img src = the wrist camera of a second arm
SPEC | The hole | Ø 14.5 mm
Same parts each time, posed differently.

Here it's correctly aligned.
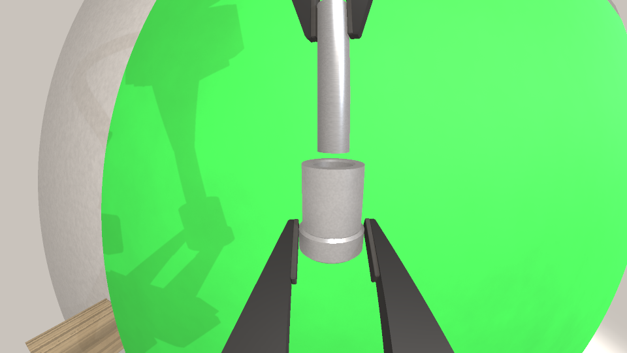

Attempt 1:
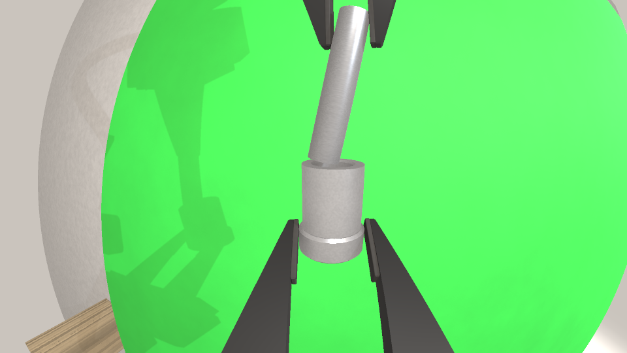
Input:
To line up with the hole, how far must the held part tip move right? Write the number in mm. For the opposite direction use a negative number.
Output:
3.5
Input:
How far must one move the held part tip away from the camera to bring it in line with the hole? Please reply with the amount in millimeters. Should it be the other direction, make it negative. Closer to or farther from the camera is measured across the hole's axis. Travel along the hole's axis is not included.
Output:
0.3
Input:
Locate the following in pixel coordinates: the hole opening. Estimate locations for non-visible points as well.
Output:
(333, 163)
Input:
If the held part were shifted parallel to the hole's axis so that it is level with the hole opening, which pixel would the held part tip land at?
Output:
(323, 163)

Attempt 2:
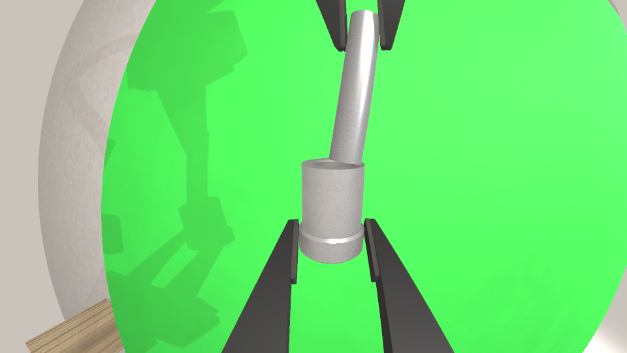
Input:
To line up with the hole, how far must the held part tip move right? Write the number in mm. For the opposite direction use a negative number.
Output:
-4.1
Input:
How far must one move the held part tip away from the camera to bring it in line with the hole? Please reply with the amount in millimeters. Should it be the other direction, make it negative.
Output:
2.8
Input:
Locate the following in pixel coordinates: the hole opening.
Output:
(333, 163)
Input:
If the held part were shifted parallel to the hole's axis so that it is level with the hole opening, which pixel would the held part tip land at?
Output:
(344, 164)

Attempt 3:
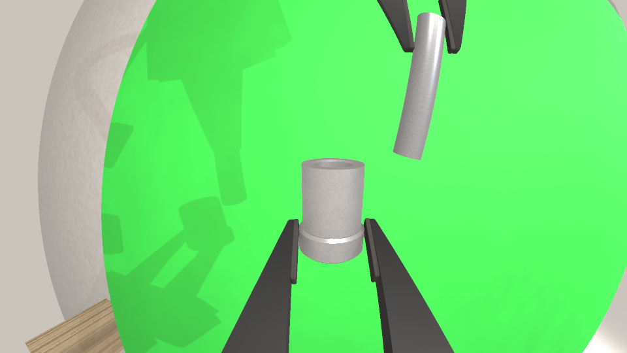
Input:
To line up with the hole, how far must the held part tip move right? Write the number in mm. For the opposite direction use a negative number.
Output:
-27.2
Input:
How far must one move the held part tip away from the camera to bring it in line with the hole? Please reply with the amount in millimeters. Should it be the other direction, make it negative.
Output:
-7.6
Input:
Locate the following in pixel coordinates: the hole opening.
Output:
(333, 163)
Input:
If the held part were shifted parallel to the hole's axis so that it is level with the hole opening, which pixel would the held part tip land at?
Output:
(406, 163)

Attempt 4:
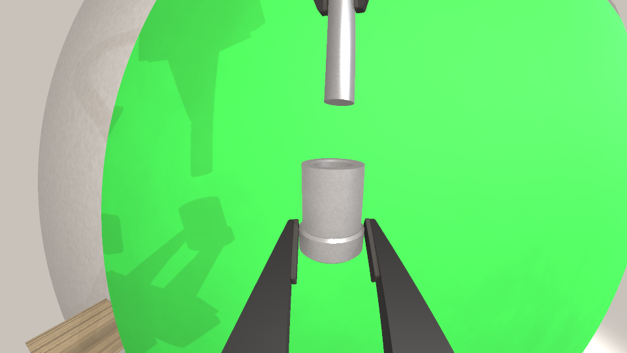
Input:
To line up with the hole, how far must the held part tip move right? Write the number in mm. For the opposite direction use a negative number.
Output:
-1.9
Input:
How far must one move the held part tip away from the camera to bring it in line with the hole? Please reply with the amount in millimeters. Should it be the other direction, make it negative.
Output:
-6.1
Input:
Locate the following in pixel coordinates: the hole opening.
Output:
(333, 163)
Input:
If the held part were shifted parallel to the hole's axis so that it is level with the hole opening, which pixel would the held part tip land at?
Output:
(338, 160)

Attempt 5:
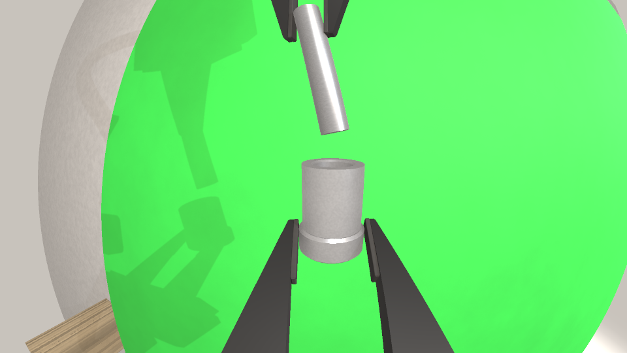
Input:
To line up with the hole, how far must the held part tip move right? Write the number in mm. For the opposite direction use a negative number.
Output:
-0.6
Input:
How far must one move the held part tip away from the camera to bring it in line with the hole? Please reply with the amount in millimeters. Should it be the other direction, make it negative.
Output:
-8.5
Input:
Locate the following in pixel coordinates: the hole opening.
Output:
(333, 163)
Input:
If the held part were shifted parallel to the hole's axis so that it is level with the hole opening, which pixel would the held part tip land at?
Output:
(334, 159)

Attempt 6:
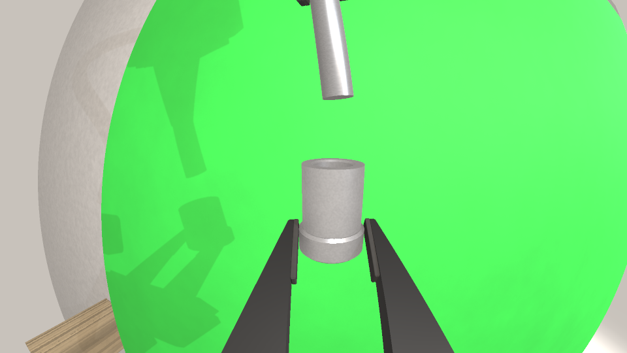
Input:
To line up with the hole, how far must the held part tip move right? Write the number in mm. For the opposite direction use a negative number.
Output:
-1.5
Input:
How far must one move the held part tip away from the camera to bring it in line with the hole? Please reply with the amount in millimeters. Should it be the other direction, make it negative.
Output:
-3.1
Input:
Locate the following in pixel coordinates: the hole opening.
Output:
(333, 163)
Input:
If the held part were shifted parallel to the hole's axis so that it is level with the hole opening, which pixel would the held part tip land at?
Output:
(337, 161)

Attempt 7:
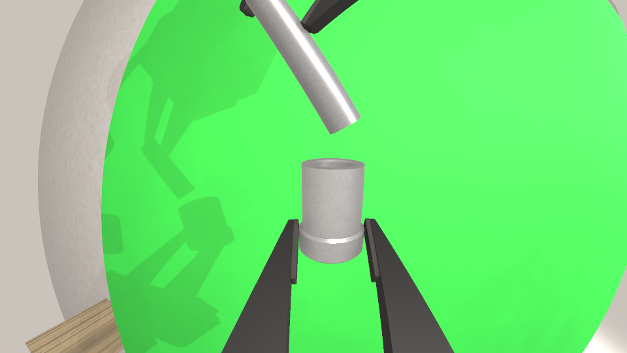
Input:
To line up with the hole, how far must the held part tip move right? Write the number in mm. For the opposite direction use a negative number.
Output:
-3.9
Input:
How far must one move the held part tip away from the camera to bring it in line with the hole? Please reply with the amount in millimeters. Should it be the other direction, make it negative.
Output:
7.2
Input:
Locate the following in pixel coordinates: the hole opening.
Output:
(333, 163)
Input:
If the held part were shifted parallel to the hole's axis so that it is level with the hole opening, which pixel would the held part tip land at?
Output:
(344, 167)
